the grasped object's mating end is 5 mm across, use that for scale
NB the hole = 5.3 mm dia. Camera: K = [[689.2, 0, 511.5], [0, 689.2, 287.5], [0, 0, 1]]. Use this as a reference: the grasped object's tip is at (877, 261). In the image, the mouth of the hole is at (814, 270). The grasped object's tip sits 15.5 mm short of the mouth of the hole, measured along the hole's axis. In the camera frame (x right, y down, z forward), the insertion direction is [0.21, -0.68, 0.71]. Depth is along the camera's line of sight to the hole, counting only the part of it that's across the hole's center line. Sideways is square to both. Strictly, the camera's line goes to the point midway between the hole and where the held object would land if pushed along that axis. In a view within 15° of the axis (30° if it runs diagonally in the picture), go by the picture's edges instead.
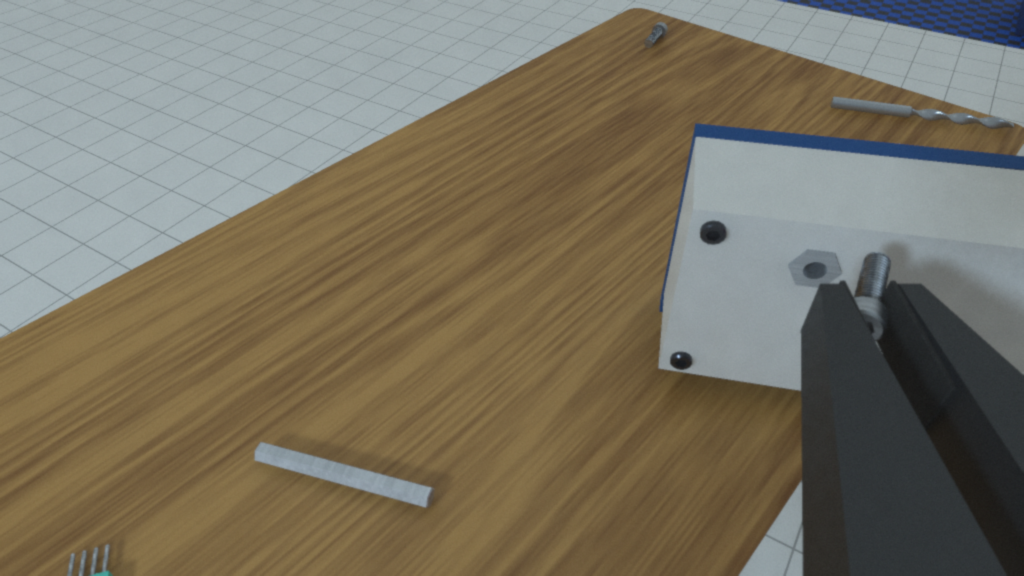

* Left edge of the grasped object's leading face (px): (863, 261)
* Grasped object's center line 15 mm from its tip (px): (865, 308)
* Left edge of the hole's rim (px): (802, 272)
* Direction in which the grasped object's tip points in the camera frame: [0.48, -0.61, 0.64]
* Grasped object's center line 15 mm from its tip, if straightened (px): (890, 314)
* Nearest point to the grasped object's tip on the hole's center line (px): (822, 318)
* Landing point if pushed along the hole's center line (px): (865, 214)

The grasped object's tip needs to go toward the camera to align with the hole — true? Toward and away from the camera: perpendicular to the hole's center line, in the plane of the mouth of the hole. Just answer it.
No

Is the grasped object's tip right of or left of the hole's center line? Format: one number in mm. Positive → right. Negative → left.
12.1

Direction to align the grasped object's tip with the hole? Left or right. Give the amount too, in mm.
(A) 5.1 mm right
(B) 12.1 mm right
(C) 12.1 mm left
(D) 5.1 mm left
C

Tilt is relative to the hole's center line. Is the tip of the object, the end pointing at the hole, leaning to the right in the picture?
Yes

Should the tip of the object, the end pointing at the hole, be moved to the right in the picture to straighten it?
No

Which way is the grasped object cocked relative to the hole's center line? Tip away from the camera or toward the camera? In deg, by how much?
Away, 7.3°

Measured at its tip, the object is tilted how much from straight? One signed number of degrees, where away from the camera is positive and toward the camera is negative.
+7.3°
